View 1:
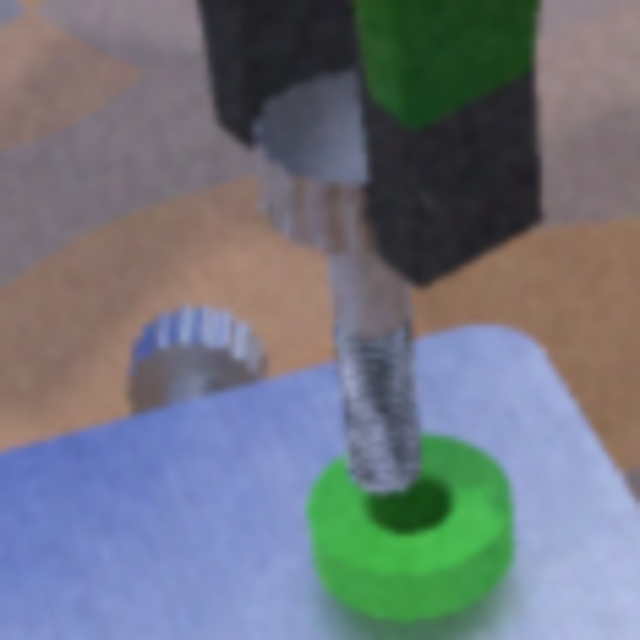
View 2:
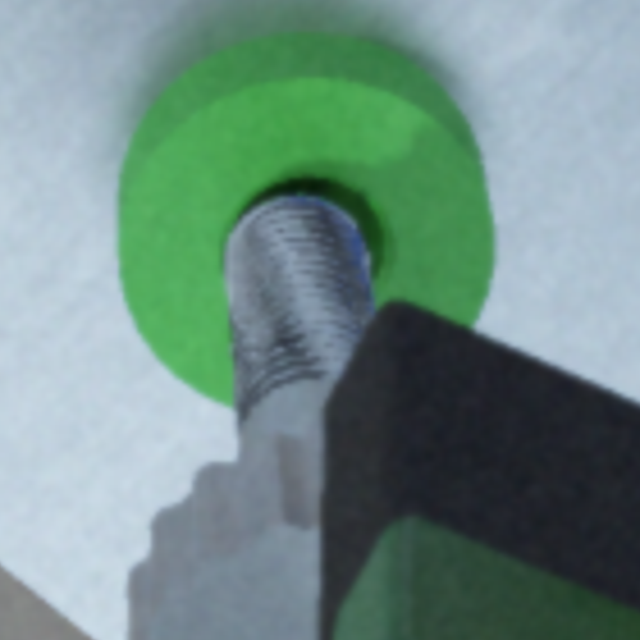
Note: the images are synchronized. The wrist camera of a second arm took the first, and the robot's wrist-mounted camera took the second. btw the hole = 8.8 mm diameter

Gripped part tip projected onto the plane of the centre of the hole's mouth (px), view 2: (292, 220)
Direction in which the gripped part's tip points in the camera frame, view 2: [-0.07, -0.32, 0.95]
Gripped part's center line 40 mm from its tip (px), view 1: (358, 141)
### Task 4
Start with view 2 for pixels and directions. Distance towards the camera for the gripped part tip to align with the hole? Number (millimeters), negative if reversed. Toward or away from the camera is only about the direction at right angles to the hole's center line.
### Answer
-2
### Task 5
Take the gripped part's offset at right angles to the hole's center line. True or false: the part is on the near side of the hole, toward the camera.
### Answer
True
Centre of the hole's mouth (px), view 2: (307, 252)
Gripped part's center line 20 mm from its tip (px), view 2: (316, 446)
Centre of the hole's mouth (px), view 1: (409, 501)
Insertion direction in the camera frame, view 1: [0.07, 0.79, 0.61]
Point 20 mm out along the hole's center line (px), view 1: (394, 349)
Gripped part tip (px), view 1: (385, 468)
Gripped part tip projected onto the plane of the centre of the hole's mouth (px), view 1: (388, 501)
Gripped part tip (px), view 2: (296, 256)
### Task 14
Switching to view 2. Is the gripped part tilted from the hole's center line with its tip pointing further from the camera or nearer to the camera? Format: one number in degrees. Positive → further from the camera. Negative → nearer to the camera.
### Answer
-1
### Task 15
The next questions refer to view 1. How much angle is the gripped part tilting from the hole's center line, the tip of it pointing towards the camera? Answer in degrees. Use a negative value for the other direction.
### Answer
0
